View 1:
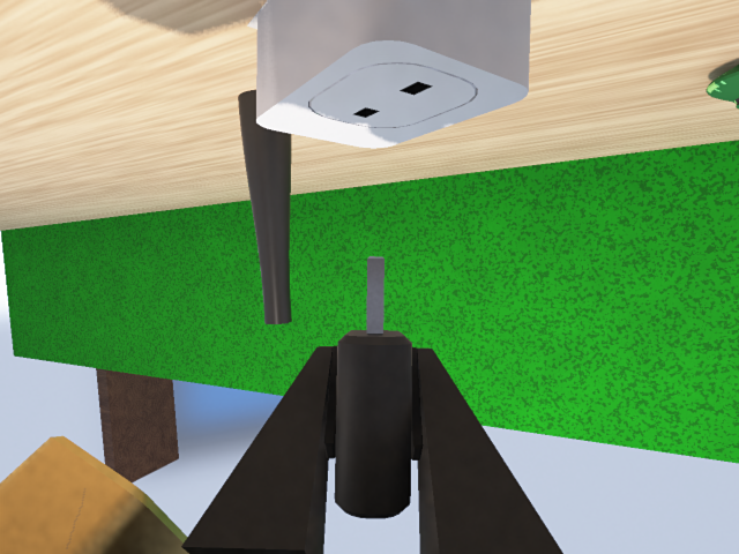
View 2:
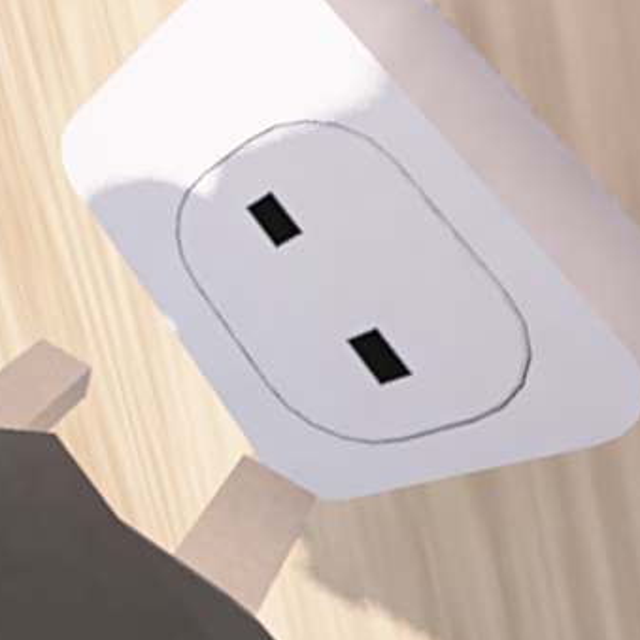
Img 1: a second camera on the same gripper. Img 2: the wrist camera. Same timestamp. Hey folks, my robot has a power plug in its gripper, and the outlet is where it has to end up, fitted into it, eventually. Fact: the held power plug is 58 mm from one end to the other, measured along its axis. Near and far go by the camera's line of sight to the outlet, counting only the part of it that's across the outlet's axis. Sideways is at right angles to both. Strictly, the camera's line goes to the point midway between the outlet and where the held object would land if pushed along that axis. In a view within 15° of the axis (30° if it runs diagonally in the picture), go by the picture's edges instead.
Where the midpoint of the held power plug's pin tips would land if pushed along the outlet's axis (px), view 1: (379, 100)

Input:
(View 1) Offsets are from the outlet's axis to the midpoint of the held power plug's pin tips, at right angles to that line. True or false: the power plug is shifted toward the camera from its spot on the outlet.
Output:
True

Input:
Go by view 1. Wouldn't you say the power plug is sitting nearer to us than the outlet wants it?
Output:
Yes

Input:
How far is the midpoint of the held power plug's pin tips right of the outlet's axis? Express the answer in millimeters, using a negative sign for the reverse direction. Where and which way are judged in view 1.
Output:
-2.6

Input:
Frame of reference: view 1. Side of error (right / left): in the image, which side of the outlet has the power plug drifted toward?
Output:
Left

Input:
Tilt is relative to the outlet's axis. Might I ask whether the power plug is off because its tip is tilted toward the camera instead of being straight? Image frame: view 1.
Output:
No

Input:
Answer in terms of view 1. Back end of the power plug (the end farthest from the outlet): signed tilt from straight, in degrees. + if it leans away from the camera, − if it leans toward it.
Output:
-6°
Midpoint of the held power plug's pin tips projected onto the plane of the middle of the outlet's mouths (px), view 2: (336, 273)

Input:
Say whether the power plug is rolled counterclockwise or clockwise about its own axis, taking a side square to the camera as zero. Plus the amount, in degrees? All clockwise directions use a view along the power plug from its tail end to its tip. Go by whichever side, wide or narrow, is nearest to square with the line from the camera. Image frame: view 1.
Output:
0 deg
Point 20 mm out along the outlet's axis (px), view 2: (256, 343)
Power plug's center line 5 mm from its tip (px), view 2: (135, 447)
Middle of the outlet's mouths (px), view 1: (388, 101)

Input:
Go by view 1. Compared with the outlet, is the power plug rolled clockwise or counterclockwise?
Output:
Counterclockwise

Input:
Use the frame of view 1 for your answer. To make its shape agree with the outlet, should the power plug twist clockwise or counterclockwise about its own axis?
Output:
Clockwise
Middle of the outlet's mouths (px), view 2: (324, 286)
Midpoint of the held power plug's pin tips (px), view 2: (161, 419)
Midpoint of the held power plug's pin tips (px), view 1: (375, 262)
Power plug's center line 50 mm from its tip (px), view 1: (373, 454)
